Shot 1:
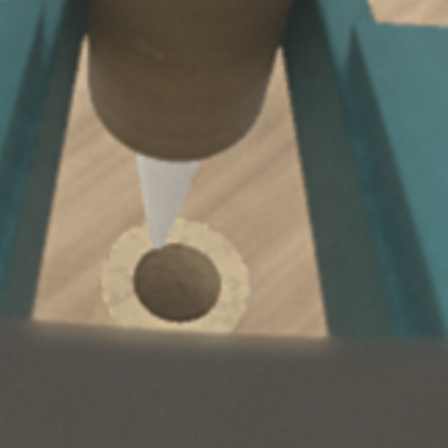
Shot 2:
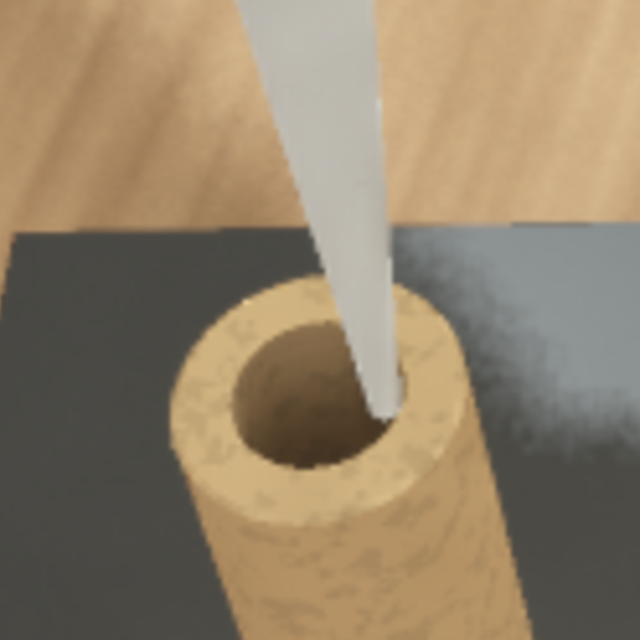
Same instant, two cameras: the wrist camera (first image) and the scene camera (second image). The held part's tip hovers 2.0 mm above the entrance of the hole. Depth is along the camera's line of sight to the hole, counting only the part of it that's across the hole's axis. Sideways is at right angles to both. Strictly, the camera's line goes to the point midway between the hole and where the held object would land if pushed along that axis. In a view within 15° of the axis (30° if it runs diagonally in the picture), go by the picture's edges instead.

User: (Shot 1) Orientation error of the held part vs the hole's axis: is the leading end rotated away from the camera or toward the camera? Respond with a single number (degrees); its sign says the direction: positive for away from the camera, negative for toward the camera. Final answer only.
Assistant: +10
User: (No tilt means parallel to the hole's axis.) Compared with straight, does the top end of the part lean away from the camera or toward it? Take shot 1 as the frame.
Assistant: toward
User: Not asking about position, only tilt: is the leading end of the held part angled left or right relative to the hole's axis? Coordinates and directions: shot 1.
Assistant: right
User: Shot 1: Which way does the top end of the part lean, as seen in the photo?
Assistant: Left
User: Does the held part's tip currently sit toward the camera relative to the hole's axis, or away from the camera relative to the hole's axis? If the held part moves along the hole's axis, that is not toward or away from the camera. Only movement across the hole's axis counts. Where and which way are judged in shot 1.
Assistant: away
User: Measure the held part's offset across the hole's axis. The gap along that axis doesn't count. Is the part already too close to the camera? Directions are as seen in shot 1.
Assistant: No
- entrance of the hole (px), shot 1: (177, 282)
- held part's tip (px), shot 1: (157, 241)
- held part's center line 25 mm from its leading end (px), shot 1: (166, 172)
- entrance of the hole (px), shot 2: (318, 394)
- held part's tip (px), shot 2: (385, 408)
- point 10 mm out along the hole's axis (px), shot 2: (294, 313)
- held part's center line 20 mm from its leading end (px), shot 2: (345, 199)
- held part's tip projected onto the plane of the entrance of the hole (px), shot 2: (390, 424)
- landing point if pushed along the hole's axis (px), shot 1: (155, 248)
